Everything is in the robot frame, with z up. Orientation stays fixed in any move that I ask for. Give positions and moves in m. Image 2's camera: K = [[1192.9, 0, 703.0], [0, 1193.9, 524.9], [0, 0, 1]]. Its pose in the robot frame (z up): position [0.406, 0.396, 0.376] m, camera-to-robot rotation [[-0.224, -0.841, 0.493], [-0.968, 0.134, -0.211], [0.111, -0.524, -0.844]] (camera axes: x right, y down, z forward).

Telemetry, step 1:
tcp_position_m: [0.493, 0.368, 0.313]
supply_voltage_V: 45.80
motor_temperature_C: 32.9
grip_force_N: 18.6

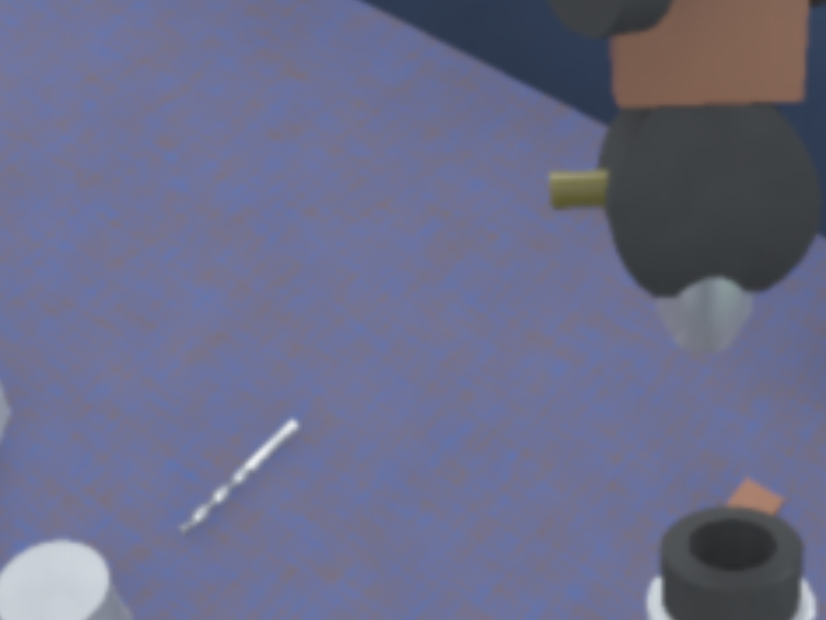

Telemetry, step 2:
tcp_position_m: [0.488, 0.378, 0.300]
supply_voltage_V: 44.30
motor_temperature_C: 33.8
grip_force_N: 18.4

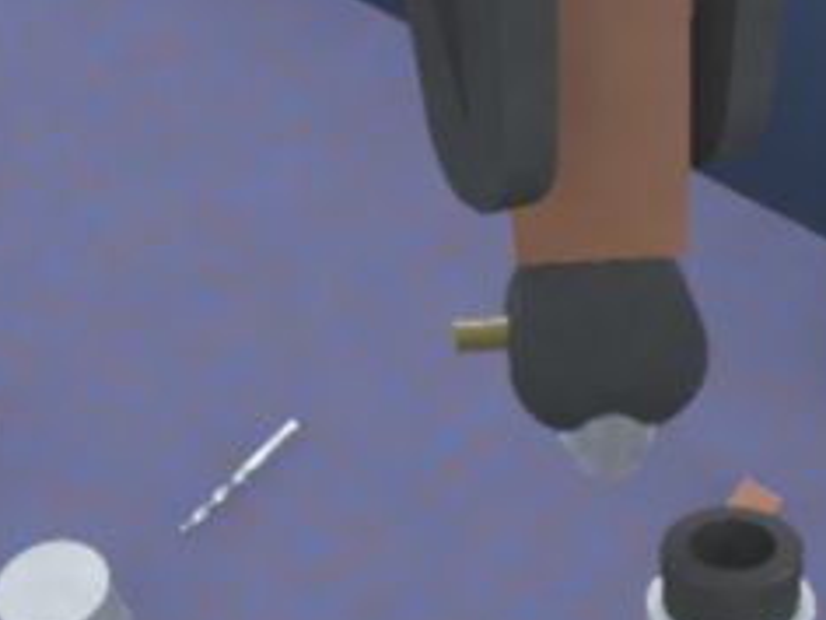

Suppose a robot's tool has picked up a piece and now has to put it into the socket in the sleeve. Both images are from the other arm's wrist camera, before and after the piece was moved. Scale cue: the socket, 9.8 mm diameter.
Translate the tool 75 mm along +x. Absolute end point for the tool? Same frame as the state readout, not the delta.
[0.563, 0.378, 0.300]
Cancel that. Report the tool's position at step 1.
[0.493, 0.368, 0.313]
